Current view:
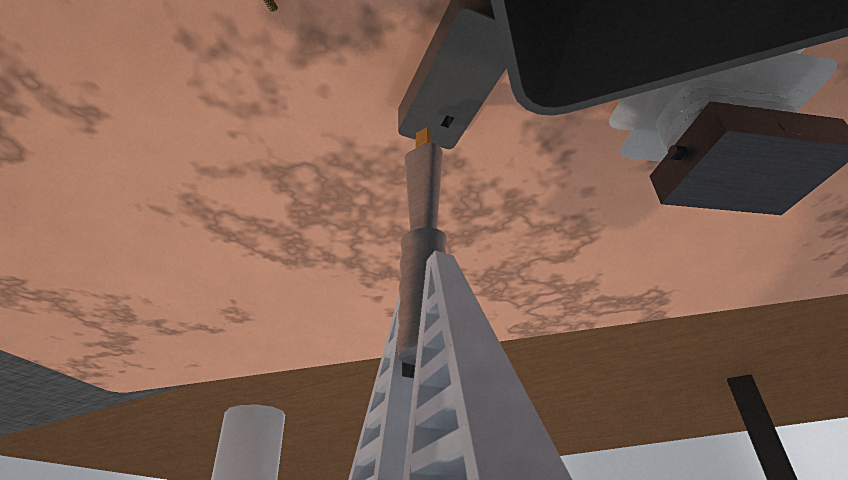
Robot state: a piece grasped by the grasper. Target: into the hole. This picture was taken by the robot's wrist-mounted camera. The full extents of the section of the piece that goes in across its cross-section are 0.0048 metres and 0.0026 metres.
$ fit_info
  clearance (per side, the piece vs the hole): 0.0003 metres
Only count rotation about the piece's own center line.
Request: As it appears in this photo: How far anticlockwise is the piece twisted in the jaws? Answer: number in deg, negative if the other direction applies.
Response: -31

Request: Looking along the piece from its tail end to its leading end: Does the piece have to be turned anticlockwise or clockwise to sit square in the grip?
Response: anticlockwise

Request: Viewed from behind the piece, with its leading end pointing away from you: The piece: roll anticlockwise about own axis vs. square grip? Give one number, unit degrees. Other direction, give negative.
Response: -31

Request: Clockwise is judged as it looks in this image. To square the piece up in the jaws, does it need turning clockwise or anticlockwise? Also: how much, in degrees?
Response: 31 degrees anticlockwise
